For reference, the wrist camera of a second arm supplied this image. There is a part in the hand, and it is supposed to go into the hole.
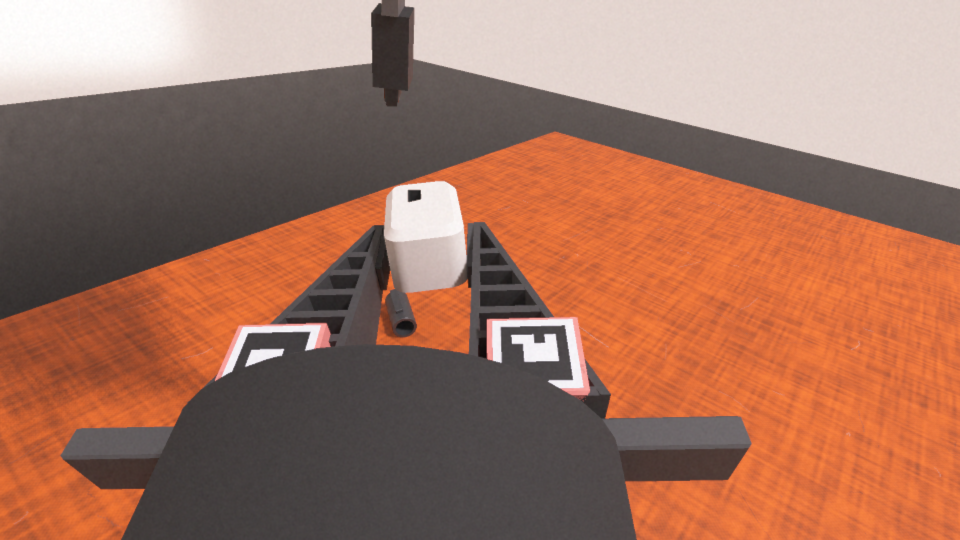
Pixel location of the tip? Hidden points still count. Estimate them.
(393, 102)
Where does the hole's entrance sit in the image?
(414, 195)
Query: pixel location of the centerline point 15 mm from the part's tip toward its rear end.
(393, 39)
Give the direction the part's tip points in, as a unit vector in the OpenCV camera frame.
[-0.11, 0.78, 0.62]
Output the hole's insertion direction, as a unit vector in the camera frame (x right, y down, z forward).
[0.07, 0.84, 0.54]
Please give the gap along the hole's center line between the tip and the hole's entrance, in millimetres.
21
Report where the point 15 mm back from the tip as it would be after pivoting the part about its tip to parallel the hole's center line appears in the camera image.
(383, 37)
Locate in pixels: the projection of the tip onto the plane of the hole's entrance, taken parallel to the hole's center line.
(405, 182)
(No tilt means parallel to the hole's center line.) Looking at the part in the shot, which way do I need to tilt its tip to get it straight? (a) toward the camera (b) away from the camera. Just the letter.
a
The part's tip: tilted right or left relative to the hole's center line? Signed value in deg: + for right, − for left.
-8.7
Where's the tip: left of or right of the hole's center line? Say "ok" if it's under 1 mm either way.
left
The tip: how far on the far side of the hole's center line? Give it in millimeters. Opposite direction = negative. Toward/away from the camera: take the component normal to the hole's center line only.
9
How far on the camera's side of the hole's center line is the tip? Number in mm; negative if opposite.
-9
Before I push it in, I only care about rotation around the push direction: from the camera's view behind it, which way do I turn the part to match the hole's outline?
Counterclockwise
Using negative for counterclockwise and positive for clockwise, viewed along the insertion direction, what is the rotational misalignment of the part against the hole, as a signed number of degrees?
+8.3°
